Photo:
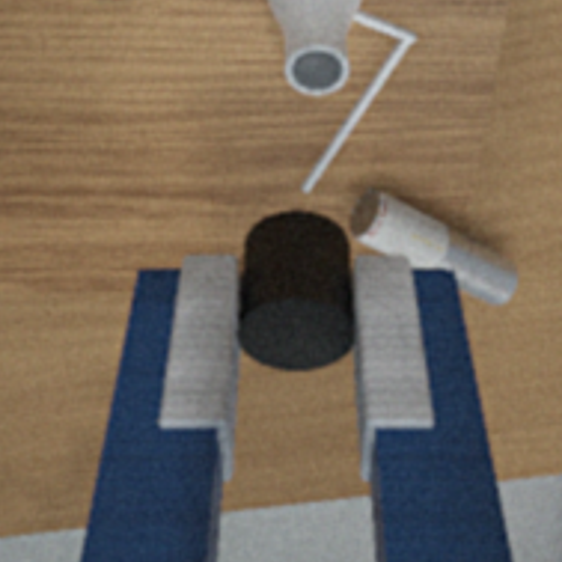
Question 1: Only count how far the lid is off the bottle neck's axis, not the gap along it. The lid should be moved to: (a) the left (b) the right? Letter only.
b
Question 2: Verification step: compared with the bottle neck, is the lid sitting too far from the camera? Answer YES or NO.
YES
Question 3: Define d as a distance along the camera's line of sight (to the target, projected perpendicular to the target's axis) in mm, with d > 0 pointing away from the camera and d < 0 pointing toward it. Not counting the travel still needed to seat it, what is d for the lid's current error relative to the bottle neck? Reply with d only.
4
